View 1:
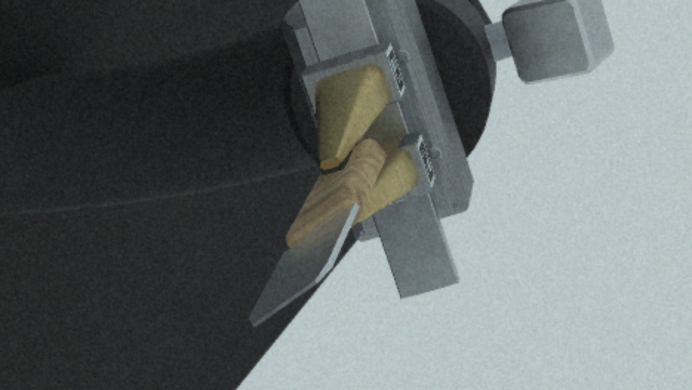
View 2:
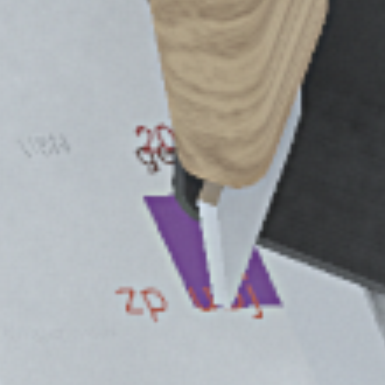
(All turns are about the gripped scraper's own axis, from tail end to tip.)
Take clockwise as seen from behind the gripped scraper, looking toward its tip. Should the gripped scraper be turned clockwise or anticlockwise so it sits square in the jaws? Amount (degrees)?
Anticlockwise, 19°
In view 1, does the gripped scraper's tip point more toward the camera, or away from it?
Toward
